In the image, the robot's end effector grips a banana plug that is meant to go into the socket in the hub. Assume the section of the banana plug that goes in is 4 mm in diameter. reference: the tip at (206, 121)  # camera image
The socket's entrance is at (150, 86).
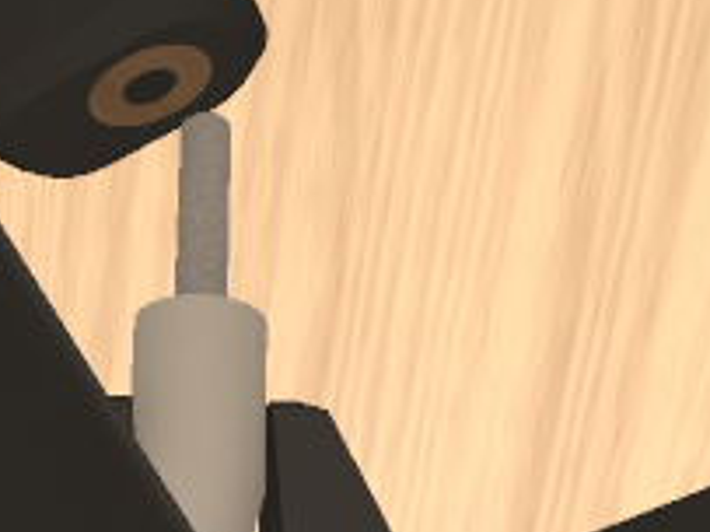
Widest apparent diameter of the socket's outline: 59 px
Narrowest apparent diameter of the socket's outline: 31 px
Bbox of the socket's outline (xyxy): [122, 67, 177, 104]
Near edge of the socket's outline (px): (143, 71)
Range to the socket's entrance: 12.3 cm
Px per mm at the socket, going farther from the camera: 6.7
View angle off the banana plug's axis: 57°
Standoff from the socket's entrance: 4 mm
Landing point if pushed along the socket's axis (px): (188, 78)
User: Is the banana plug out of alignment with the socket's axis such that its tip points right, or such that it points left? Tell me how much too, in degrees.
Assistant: Right, 19°
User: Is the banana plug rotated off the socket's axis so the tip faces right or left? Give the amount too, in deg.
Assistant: Right, 19°
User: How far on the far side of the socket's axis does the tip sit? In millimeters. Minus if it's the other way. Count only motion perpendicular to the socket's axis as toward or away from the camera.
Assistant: +1
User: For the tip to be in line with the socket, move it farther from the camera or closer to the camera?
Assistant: Closer
